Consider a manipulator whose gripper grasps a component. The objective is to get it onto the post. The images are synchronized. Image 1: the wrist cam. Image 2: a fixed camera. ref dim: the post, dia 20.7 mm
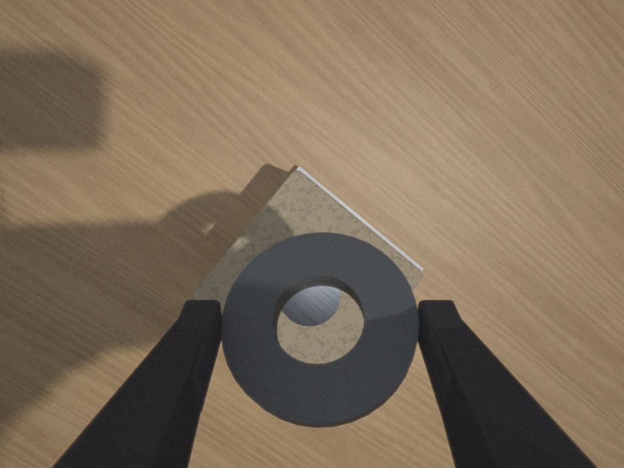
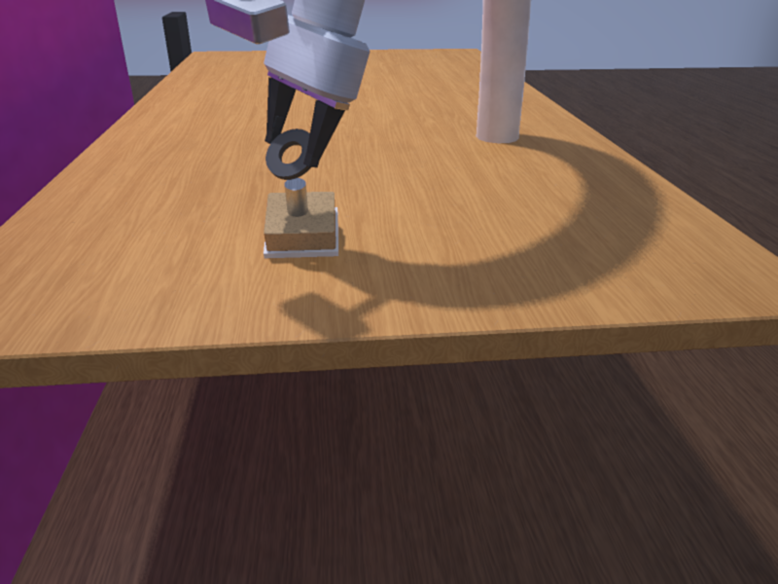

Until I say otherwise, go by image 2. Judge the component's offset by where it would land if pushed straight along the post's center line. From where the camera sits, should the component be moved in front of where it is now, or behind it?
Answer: in front
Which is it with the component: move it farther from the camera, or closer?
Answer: Move it closer to the camera, 6 mm.
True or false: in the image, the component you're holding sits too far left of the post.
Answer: False
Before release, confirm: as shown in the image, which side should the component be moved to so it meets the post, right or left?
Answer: Left
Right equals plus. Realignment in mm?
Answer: -1 mm
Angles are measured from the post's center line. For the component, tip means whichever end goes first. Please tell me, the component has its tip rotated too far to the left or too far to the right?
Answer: Too far to the right.
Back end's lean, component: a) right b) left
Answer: b
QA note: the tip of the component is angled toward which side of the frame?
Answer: Right
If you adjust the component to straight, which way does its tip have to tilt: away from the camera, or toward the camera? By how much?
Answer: Toward the camera, 22 degrees
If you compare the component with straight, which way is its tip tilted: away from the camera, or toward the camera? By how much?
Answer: Away from the camera, 22 degrees
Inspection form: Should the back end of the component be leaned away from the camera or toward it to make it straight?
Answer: The back end should be leaned 22° away from the camera.
